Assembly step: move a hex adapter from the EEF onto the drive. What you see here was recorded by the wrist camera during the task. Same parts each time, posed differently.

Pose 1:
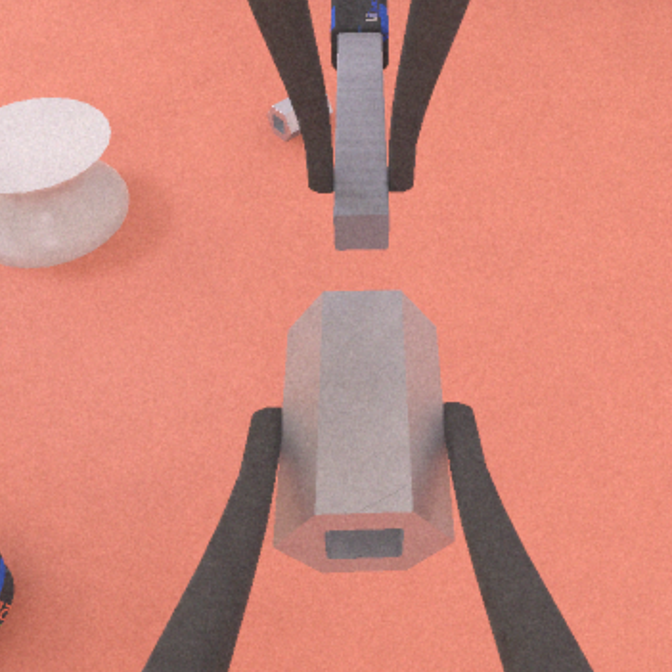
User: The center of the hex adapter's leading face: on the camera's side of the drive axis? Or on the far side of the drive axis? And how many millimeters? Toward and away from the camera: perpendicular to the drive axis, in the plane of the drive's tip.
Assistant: 0 mm

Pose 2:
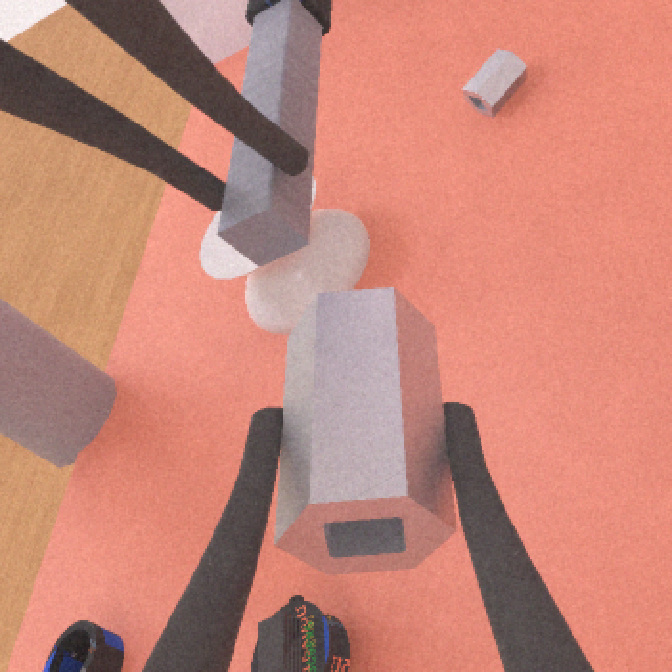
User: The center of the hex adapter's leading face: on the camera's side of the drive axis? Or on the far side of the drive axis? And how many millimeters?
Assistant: 25 mm to the far side

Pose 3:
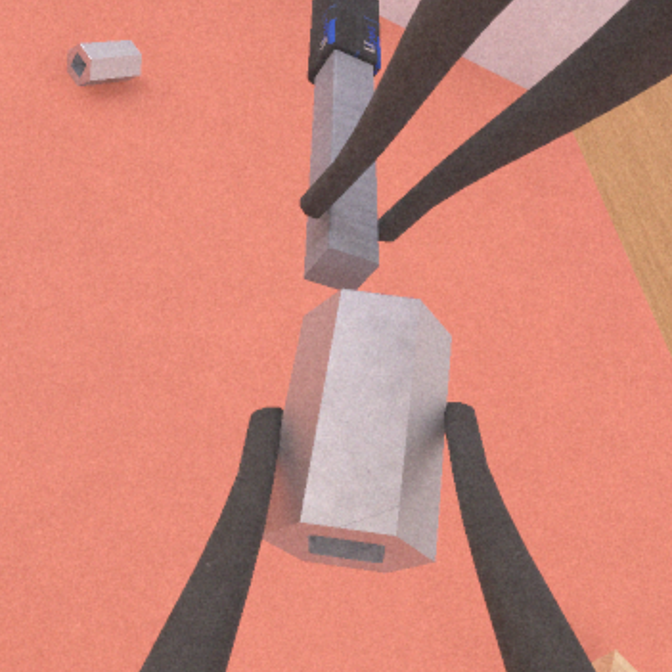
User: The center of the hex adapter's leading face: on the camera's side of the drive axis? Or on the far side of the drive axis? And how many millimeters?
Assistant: 1 mm to the camera's side

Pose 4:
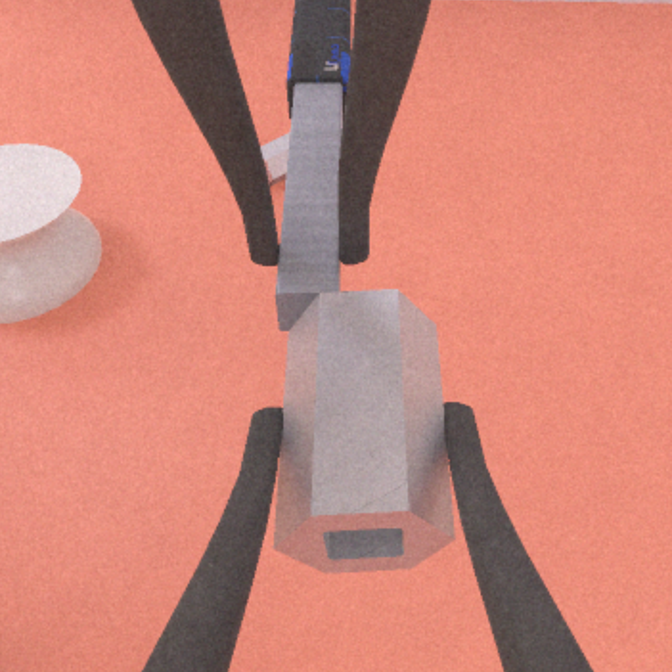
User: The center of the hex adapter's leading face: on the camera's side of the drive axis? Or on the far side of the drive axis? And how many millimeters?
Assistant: 4 mm to the far side

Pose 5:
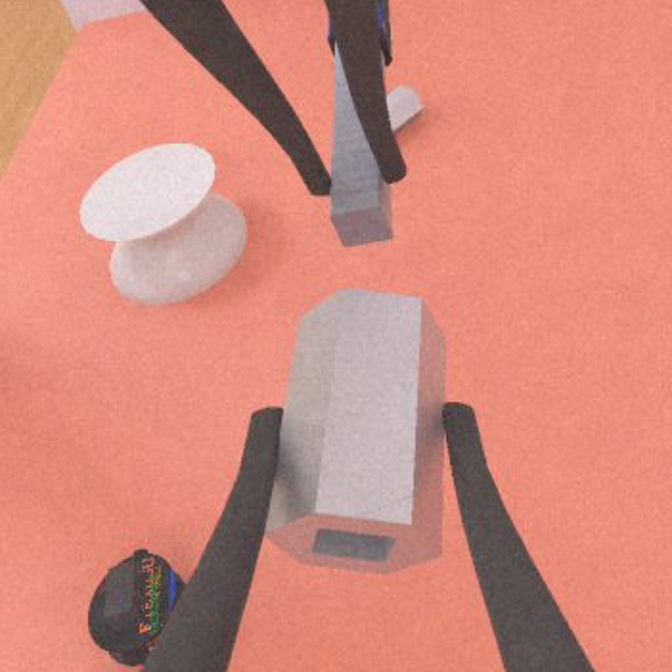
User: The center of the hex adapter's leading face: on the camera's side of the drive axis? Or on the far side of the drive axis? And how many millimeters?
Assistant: 5 mm to the camera's side

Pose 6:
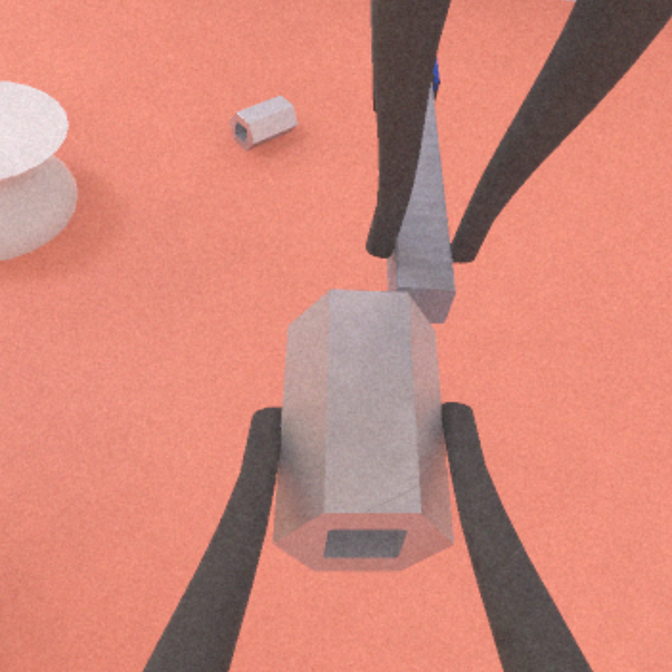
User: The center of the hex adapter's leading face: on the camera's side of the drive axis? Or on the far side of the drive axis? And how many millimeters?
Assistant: 3 mm to the camera's side

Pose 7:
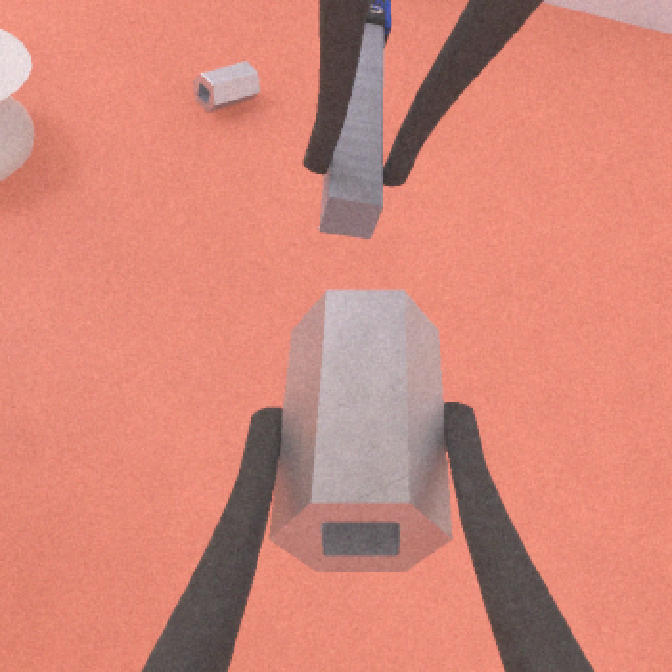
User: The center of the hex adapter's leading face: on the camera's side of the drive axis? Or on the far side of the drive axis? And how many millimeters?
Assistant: 3 mm to the far side

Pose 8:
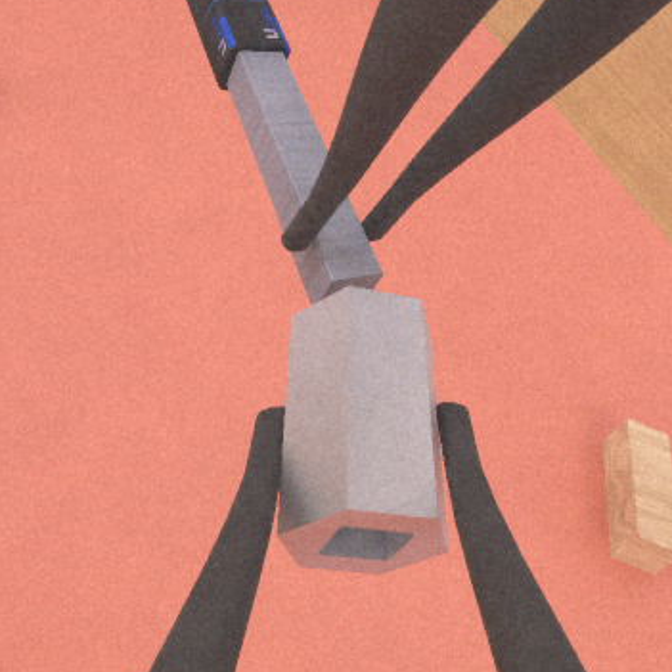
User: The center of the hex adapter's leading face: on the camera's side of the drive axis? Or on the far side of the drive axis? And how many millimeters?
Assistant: 0 mm
